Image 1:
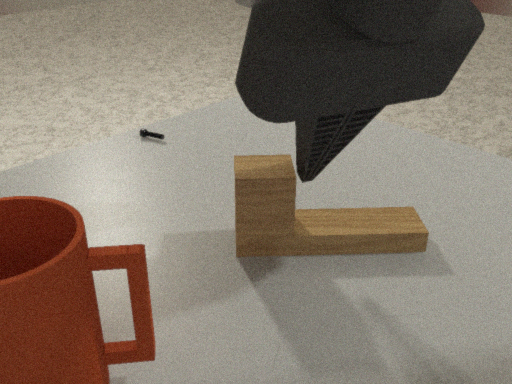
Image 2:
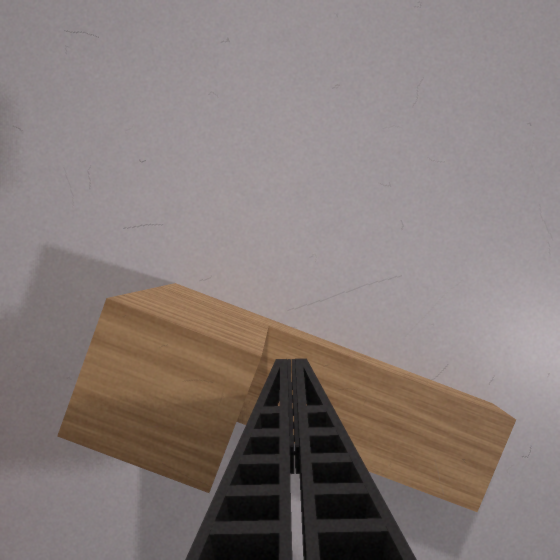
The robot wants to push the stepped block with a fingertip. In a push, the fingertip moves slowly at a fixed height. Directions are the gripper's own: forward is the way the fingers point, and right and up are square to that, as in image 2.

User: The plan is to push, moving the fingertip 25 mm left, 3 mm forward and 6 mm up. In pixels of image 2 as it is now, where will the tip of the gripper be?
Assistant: (208, 353)

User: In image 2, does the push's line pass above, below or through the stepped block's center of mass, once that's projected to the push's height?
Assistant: Above it

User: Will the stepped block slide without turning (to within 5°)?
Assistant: No.

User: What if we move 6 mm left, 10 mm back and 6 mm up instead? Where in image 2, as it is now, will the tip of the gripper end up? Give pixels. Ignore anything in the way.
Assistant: (269, 382)

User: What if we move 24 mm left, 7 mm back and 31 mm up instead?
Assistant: (195, 304)
